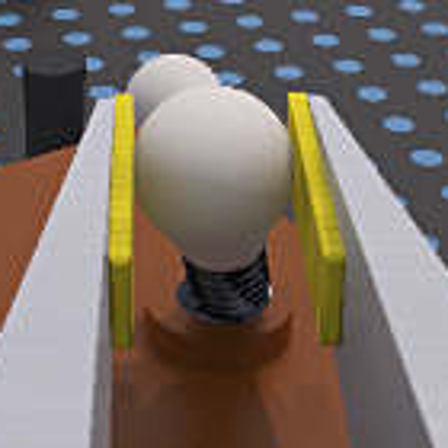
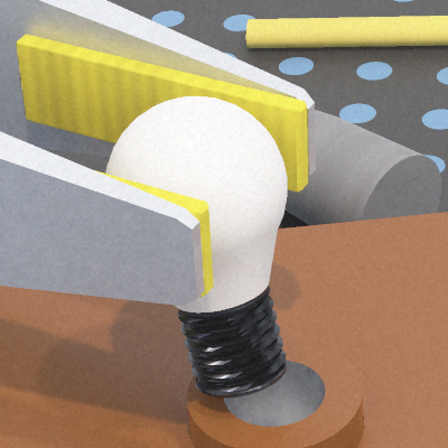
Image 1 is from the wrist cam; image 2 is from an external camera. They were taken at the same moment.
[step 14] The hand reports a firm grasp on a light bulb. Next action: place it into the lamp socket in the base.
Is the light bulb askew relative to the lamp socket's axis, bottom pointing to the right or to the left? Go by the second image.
right
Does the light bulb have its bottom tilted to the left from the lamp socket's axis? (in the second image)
no
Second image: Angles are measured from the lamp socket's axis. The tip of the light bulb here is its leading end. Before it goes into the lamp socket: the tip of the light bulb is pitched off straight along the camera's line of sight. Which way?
Toward the lens
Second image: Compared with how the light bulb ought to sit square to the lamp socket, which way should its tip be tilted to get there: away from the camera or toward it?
Away from the camera
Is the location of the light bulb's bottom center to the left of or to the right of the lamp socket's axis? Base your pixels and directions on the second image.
left
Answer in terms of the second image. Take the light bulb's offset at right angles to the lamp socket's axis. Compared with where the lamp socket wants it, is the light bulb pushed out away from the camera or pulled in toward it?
Pushed out
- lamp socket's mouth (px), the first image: [218, 294]
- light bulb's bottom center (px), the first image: [230, 295]
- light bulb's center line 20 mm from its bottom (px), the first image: [217, 197]
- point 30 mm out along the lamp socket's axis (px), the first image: [225, 113]
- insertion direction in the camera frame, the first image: [-0.01, 0.92, 0.40]
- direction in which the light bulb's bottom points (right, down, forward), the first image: [0.12, 0.78, 0.61]
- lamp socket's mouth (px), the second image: [274, 392]
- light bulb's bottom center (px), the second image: [242, 376]
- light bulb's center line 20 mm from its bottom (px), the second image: [206, 230]
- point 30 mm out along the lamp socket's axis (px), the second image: [257, 194]
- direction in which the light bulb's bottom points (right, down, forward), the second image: [0.24, 0.89, 0.39]
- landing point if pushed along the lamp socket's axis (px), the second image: [243, 391]
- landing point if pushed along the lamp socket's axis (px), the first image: [230, 309]
